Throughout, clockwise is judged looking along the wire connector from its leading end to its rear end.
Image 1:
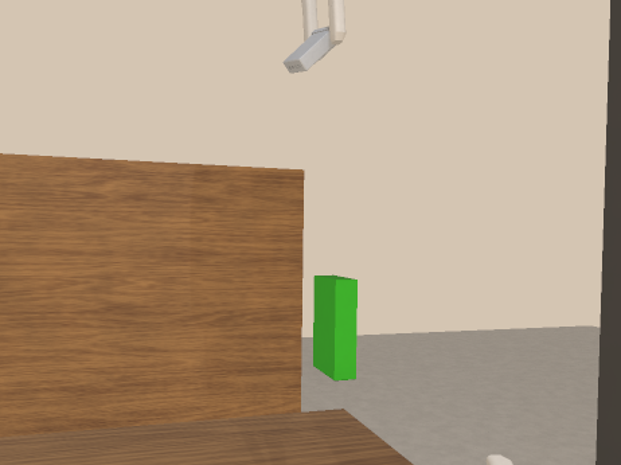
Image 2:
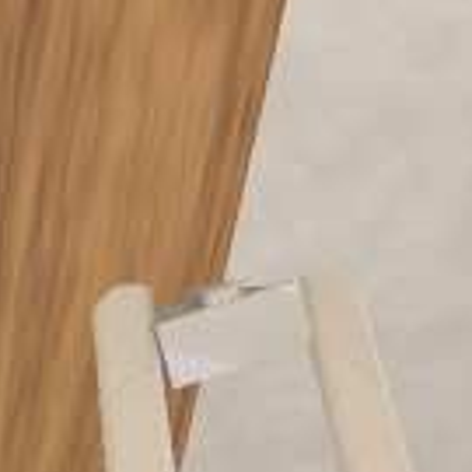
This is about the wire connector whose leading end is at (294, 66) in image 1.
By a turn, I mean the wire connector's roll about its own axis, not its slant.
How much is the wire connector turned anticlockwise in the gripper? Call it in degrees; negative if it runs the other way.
-13
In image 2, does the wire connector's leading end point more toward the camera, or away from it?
away
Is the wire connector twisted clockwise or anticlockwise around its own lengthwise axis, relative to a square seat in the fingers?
clockwise
